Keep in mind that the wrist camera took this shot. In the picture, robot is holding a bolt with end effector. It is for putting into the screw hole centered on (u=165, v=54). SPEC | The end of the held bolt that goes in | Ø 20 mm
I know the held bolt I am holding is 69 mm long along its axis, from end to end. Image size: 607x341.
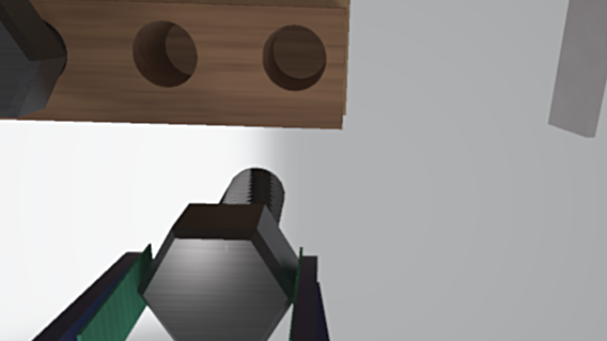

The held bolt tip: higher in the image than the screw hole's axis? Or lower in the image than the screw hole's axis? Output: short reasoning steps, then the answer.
Leading end at (256, 193), screw hole at (165, 54)
Gap along the axis ≈ 6.2 mm
Pushed straight in, it lands at (259, 188)
Its miss has a component of 133.7 px toward the bottom of the picture
Scale that way ≈ 2.94 px/mm
Offset = 133.7 / 2.94 = 45.5 mm
So: Lower

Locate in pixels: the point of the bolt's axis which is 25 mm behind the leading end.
(245, 221)

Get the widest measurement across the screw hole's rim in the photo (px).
70

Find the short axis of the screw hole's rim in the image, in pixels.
62

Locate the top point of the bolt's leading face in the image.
(255, 168)

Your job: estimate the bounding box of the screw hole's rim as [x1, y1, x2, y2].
[132, 20, 197, 87]

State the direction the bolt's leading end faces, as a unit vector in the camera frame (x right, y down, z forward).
[-0.01, -0.34, 0.94]

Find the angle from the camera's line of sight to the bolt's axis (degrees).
21

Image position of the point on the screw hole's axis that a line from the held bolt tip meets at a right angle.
(159, 56)
